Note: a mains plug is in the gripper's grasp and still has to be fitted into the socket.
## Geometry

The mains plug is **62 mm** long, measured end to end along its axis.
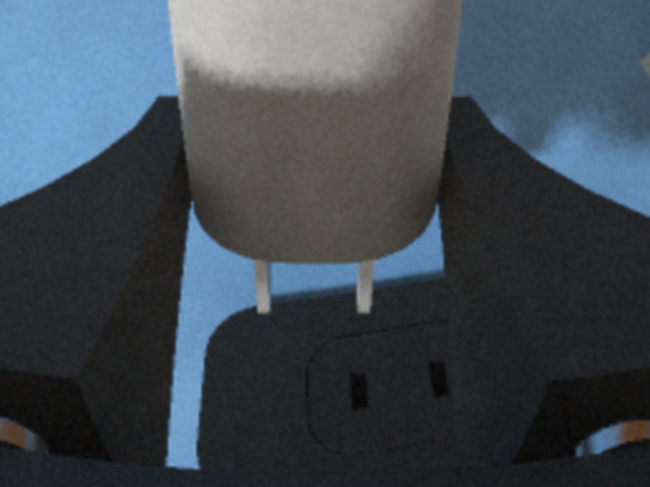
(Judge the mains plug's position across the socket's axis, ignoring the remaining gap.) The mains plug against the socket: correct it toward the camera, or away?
away
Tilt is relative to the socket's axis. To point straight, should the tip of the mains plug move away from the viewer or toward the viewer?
toward
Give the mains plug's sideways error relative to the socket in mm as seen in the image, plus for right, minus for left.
-8.6 mm
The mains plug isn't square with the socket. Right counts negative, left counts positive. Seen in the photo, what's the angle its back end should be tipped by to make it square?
10°
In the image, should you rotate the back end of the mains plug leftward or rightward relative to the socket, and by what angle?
Leftward, 10°
